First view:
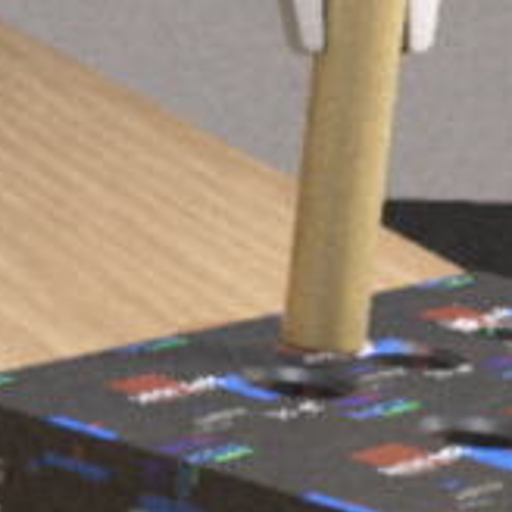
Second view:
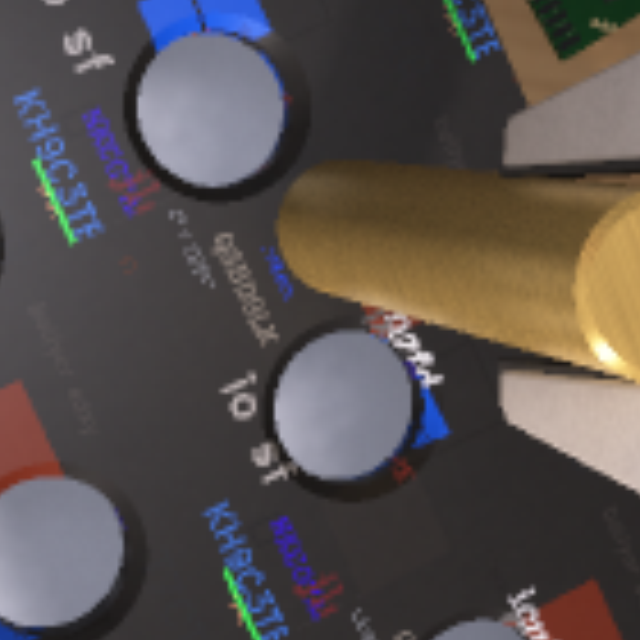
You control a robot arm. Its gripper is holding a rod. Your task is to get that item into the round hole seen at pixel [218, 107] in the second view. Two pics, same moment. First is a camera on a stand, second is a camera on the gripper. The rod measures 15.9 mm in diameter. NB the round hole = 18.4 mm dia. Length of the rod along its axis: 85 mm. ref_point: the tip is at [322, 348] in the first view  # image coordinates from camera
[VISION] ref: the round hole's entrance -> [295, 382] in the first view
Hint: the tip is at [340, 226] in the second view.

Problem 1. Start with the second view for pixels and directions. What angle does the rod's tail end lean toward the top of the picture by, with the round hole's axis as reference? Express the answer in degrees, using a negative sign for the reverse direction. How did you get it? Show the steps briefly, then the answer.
Tip at [340, 226]
50 mm back along its center line: [504, 256]
If it were straight, that would be at [462, 232]
The difference has a component of 24.6 px toward the bottom of the picture
At about 10.52 px/mm, that's 24.6 / 10.52 = 2.3 mm
Its tail end leans asin(2.3 / 50) = 3° that way, so its tip points toward the top of the picture
Final answer: -3
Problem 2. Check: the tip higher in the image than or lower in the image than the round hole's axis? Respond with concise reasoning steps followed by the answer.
Tip at [340, 226], round hole at [218, 107]
Gap along the axis ≈ 2.5 mm
Pushed straight in, it lands at [335, 226]
Its miss has a component of 118.1 px toward the bottom of the picture
Scale that way ≈ 8.53 px/mm
Offset = 118.1 / 8.53 = 13.8 mm
Final answer: lower
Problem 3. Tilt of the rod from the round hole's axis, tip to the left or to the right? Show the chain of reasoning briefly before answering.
Tip at [340, 226]
50 mm back along its center line: [504, 256]
If it were straight, that would be at [462, 232]
The difference has a component of 42.1 px to the right
At about 10.05 px/mm, that's 42.1 / 10.05 = 4.2 mm
Its tail end leans asin(4.2 / 50) = 5° that way, so its tip points to the left
Final answer: left
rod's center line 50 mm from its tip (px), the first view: [353, 80]
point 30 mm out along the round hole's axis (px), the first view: [315, 221]
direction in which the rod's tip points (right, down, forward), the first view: [-0.11, 0.97, 0.23]
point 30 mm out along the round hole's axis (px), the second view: [270, 95]
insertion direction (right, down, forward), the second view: [-0.28, -0.01, 0.96]
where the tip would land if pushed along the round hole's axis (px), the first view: [320, 361]
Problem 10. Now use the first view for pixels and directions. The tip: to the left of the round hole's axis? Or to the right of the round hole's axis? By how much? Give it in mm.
right, 4.0 mm
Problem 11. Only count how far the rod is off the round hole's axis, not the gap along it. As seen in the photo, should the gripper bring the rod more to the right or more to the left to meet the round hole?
It should bring it more to the left.
